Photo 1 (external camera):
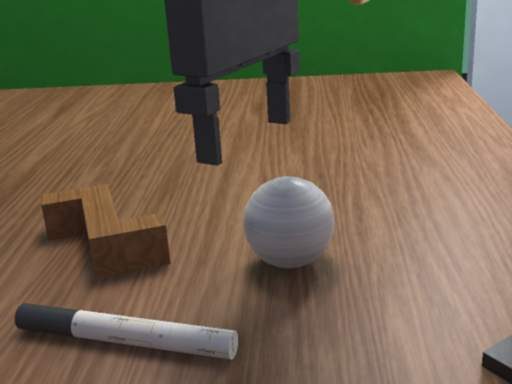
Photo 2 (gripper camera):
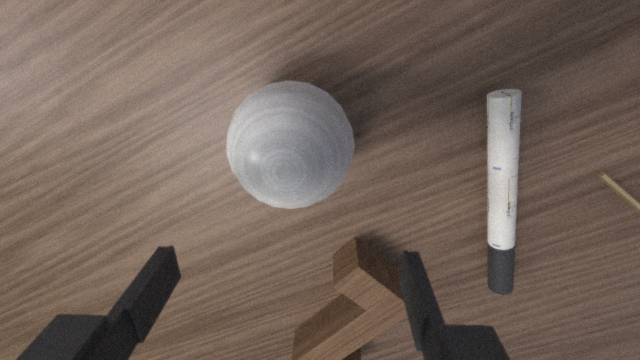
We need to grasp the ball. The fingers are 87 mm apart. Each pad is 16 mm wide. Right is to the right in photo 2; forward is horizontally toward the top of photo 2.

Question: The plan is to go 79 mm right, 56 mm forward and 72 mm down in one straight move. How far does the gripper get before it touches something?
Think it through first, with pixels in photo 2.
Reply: Path of the gripper's tip: (288, 263) to (457, 83)
Height above the table: 89 mm to 17 mm
After 46 mm, a finger hits the ball at (261, 170).
Answer: About 46 mm
